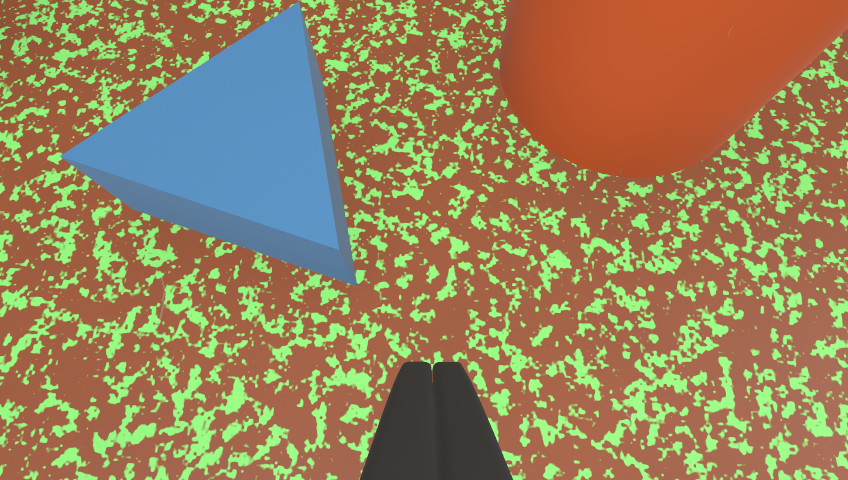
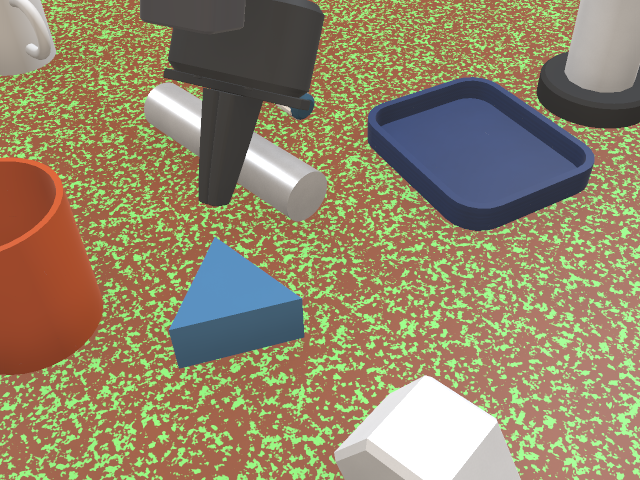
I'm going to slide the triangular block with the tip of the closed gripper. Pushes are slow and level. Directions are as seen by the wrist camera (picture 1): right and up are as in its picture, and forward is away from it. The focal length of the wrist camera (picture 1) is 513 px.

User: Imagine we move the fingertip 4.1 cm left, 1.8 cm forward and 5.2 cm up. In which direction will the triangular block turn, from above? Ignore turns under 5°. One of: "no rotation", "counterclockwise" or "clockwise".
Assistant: counterclockwise
